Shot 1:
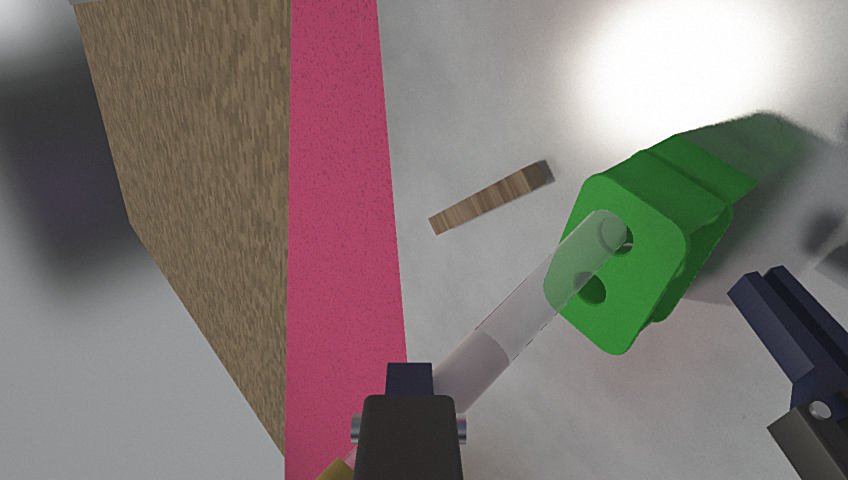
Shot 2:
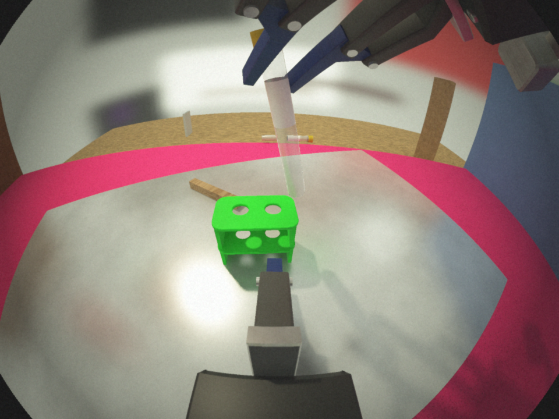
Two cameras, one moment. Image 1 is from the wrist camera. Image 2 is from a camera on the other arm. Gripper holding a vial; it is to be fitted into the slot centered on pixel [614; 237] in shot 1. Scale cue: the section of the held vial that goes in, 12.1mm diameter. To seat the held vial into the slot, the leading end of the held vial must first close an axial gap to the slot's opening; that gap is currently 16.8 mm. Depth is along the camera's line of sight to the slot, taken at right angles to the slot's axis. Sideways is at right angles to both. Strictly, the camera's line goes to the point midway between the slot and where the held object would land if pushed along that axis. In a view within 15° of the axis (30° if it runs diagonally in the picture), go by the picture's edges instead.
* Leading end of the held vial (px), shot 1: (609, 225)
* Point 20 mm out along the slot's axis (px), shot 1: (575, 261)
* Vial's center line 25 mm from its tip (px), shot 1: (555, 280)
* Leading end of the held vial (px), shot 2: (296, 192)
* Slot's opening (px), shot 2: (273, 208)
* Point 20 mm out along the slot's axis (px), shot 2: (273, 186)
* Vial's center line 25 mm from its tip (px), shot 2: (291, 163)
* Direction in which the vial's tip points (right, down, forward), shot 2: [0.18, 0.67, 0.72]
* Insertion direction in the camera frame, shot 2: [-0.04, 0.77, 0.63]
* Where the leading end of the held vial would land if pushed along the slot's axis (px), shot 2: (294, 210)
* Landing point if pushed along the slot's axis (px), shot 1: (642, 204)

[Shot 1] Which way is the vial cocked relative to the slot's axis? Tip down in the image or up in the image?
Up

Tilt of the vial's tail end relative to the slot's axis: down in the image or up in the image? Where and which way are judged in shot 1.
Down

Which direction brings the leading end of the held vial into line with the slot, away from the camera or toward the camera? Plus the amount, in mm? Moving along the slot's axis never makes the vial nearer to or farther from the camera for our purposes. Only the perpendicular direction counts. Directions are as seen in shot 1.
Away, 16 mm

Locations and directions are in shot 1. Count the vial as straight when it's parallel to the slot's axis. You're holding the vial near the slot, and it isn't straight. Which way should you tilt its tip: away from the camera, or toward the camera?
away

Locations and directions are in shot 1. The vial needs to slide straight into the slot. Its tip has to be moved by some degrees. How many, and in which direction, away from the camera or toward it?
10 degrees, away from the camera.

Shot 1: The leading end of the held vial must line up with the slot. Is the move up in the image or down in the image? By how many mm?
Down, 4 mm

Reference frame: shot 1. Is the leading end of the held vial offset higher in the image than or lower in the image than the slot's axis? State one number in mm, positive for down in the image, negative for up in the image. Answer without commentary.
-4

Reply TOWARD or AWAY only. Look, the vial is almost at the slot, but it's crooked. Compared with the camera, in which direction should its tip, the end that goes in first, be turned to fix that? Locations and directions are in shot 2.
TOWARD

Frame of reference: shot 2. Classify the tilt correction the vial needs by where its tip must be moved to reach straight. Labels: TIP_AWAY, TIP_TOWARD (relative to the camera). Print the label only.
TIP_TOWARD

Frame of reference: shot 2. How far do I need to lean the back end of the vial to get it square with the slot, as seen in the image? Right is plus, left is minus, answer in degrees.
12°

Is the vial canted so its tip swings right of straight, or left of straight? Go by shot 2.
Right
